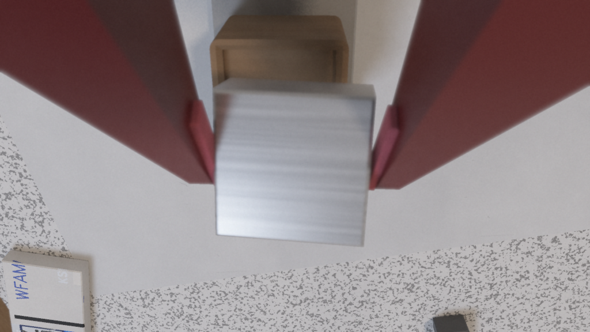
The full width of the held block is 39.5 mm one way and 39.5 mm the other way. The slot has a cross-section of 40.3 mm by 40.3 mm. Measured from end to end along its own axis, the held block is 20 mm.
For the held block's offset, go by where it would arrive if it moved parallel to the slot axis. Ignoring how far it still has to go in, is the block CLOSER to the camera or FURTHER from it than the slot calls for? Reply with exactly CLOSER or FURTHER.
CLOSER
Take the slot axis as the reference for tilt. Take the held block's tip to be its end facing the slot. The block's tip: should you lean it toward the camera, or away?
toward
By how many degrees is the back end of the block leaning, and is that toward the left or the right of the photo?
6.0°, toward the left.
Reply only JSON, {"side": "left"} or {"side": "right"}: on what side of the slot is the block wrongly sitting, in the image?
{"side": "right"}
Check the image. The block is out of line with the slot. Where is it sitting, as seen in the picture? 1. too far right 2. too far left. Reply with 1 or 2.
1
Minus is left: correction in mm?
-7.3 mm
